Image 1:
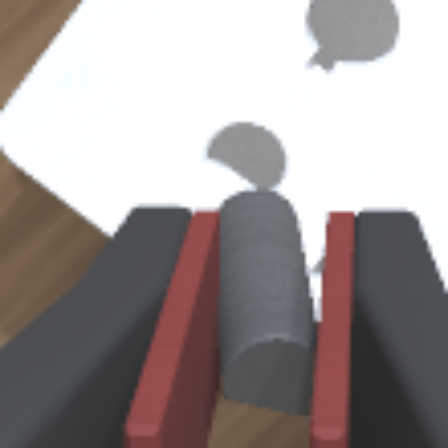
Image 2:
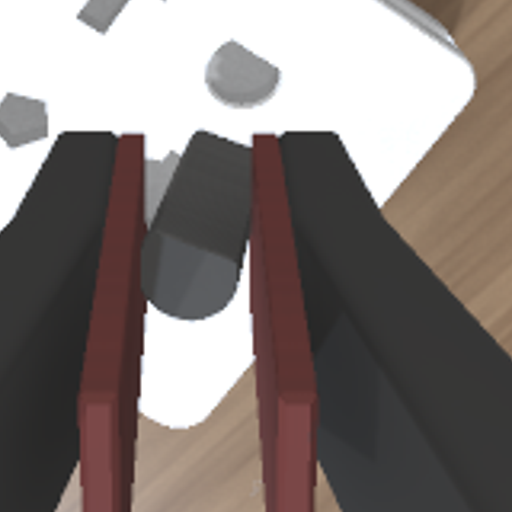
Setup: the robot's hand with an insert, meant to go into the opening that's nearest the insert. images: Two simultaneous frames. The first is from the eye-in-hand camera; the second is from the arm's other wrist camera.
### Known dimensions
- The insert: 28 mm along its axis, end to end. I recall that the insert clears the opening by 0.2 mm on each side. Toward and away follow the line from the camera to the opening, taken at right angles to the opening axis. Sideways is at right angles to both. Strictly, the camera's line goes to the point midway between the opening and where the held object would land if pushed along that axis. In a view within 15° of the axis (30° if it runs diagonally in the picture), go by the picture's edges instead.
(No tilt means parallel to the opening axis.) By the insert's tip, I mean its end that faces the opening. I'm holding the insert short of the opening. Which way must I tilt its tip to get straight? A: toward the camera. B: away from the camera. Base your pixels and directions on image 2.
A
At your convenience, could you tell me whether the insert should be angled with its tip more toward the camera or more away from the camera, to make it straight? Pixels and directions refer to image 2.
Toward
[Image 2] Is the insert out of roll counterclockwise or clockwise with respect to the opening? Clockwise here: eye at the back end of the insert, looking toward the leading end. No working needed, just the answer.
Counterclockwise
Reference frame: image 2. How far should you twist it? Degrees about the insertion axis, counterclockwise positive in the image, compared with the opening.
-18
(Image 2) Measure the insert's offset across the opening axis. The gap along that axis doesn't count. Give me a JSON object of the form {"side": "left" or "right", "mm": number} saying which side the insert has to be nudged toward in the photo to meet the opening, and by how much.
{"side": "right", "mm": 5}
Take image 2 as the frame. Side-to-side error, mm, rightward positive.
-5 mm
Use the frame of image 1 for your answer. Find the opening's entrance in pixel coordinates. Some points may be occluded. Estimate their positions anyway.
[244, 164]
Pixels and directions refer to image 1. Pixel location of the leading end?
[255, 227]
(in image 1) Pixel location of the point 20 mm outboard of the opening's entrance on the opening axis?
[213, 220]
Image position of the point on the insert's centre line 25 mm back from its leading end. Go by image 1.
[272, 365]
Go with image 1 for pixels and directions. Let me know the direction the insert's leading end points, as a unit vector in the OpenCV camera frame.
[-0.13, -0.26, 0.96]
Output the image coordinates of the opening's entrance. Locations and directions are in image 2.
[244, 72]
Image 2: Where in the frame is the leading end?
[224, 161]
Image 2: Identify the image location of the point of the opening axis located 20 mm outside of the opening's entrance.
[265, 148]
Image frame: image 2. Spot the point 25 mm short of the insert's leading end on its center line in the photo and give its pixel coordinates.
[191, 258]
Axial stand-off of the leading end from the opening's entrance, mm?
22 mm
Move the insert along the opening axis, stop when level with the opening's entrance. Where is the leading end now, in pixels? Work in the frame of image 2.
[207, 74]
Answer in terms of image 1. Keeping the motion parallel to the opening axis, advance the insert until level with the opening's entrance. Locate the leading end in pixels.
[284, 165]
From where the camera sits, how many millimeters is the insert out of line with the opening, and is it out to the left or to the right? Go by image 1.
4 mm, to the right
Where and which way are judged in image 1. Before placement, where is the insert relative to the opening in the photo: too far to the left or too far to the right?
It's too far to the right.
